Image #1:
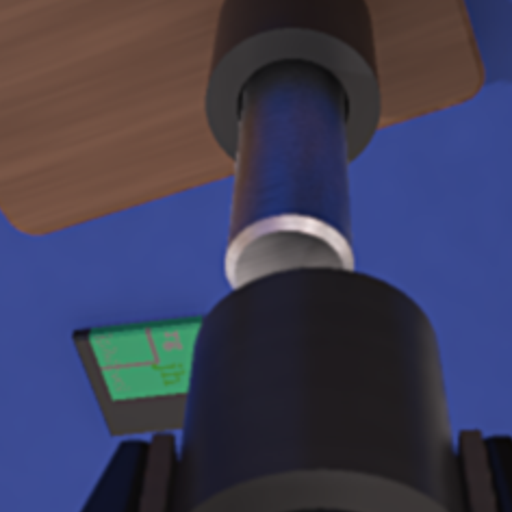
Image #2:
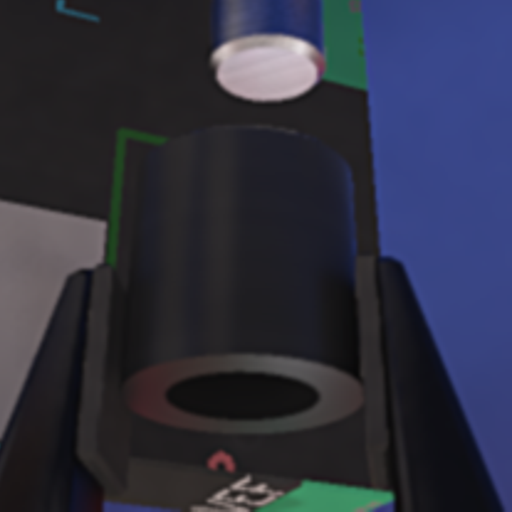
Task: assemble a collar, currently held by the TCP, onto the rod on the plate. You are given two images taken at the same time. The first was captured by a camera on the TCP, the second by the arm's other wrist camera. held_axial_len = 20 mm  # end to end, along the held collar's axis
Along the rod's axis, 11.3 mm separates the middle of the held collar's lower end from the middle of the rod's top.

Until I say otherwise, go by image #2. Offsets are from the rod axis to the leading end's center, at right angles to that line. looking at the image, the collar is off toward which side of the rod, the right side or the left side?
the left side
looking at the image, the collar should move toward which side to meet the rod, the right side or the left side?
the right side
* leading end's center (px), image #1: [316, 359]
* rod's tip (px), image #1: [289, 273]
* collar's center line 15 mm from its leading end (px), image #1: [317, 505]
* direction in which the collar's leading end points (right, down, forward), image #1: [-0.01, -0.59, 0.80]
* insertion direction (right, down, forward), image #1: [-0.01, -0.59, 0.80]
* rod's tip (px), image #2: [267, 74]
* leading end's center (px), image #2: [243, 177]
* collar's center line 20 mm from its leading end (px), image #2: [242, 394]
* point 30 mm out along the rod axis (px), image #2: [270, 377]
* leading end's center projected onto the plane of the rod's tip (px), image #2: [244, 76]
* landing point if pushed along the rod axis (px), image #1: [315, 273]
